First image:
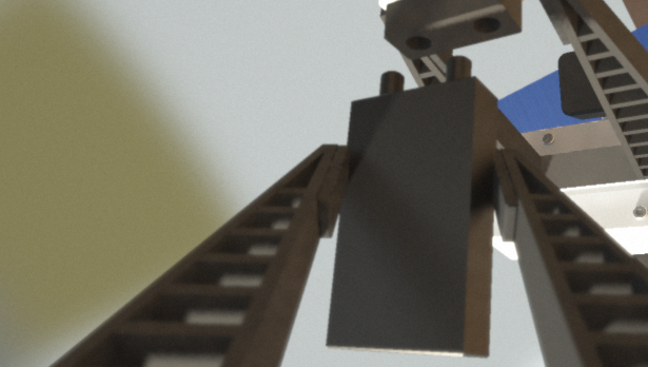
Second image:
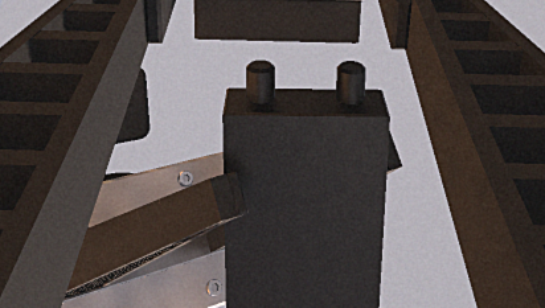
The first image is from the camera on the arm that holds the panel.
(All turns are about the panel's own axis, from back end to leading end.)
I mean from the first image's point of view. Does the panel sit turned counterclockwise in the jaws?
Yes
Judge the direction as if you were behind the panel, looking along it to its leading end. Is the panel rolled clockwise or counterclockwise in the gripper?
Counterclockwise
